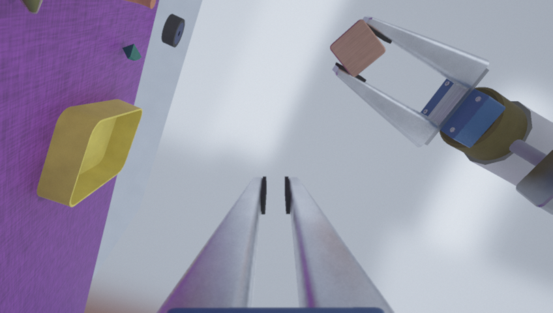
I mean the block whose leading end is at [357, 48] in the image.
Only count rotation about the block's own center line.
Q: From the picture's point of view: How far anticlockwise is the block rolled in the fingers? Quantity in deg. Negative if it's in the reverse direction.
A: -19
